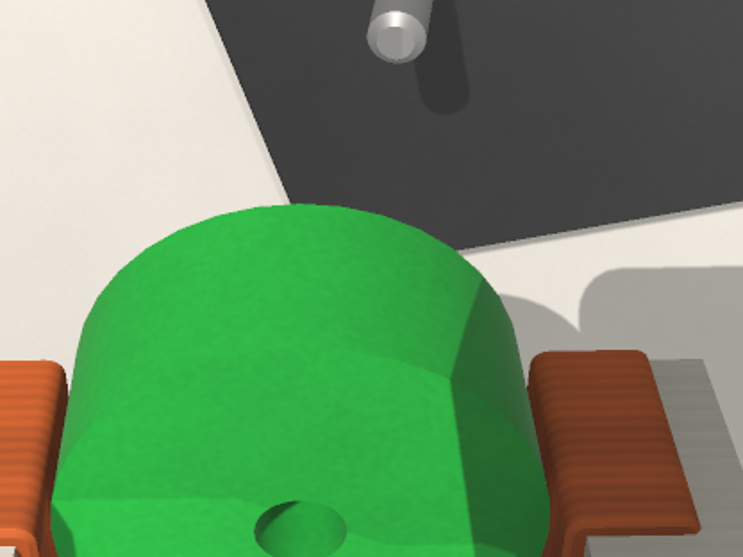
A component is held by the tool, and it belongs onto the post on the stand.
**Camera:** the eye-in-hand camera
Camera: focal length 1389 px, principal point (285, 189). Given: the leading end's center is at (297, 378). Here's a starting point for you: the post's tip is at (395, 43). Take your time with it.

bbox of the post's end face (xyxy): [376, 26, 414, 59]
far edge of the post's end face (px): (391, 58)
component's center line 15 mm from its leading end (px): (299, 501)
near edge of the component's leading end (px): (333, 204)
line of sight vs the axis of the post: 30 degrees
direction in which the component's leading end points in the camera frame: [-0.01, -0.59, 0.81]
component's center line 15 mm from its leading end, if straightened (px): (269, 499)
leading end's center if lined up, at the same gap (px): (341, 304)
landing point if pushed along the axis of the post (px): (359, 109)
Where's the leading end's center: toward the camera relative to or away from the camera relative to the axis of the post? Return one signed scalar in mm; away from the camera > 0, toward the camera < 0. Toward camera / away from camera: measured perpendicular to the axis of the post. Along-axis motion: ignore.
+10
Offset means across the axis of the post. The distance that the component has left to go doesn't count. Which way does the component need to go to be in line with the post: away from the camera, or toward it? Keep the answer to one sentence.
It needs to go toward the camera.
